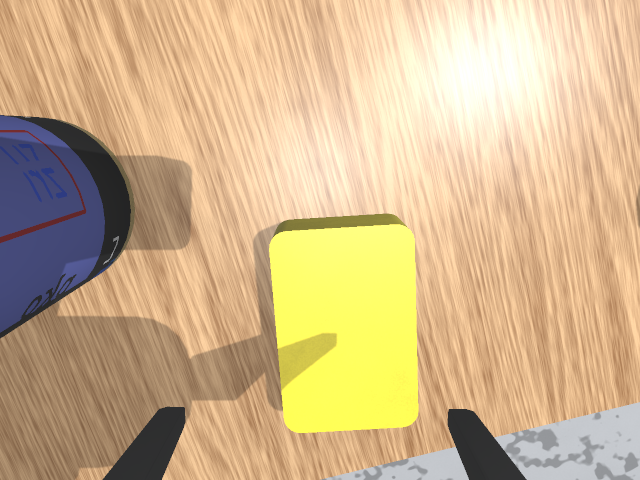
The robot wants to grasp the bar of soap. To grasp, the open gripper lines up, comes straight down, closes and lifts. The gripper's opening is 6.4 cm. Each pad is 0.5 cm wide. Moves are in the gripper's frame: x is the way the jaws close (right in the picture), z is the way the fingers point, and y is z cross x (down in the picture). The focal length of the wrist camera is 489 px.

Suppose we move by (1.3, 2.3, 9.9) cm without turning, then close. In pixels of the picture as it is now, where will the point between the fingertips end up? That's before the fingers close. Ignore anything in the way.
(346, 337)

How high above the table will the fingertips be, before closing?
0.7 cm

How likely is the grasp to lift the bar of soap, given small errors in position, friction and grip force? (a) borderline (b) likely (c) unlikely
b

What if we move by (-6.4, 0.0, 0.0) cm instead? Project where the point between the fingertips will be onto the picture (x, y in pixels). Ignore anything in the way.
(53, 413)

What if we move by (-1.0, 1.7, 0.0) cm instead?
(278, 475)
